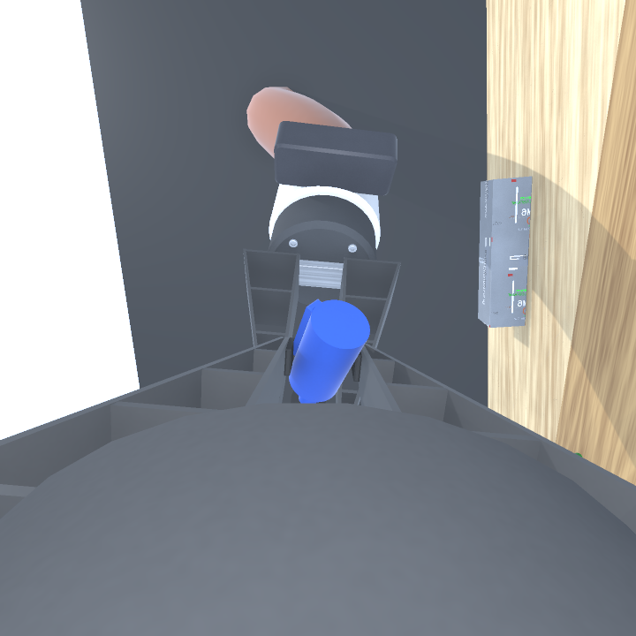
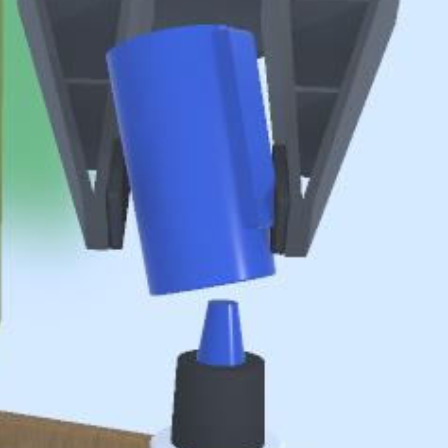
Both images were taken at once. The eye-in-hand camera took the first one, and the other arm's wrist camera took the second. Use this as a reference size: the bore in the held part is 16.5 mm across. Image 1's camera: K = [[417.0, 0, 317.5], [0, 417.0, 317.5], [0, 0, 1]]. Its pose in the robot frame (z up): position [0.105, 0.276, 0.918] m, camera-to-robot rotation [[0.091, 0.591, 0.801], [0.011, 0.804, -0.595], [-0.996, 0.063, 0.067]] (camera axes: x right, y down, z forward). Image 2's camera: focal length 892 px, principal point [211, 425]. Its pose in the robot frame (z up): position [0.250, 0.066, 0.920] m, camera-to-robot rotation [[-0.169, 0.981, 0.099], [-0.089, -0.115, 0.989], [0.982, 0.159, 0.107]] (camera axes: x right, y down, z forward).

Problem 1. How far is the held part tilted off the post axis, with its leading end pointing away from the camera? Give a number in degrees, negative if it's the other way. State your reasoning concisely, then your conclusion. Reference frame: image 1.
Leading end at [313, 379]
30 mm back along its center line: [336, 331]
If it were straight, that would be at [318, 318]
The difference has a component of 9.8 px towards the camera
At about 2.04 px/mm, that's 9.8 / 2.04 = 4.8 mm
Its tail end leans asin(4.8 / 30) = 9° that way, so its leading end points away from the camera
=> 9
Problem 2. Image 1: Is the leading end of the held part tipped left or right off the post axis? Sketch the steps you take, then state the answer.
Leading end at [313, 379]
30 mm back along its center line: [336, 331]
If it were straight, that would be at [318, 318]
The difference has a component of 18.6 px right
At about 3.09 px/mm, that's 18.6 / 3.09 = 6.0 mm
Its tail end leans asin(6.0 / 30) = 12° that way, so its leading end points left
=> left
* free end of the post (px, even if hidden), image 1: [309, 383]
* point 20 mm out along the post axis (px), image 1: [312, 345]
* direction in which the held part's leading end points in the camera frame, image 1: [-0.25, 0.62, 0.75]
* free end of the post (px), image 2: [223, 302]
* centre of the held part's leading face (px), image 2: [213, 285]
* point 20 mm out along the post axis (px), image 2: [228, 164]
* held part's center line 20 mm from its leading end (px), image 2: [190, 148]
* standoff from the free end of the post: 2.5 mm
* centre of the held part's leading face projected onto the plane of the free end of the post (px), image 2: [212, 302]
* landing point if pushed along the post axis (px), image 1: [313, 383]
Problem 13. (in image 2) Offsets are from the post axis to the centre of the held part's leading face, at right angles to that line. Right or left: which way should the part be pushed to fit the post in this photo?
It should be pushed to the right.
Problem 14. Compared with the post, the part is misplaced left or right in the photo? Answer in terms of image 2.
Left
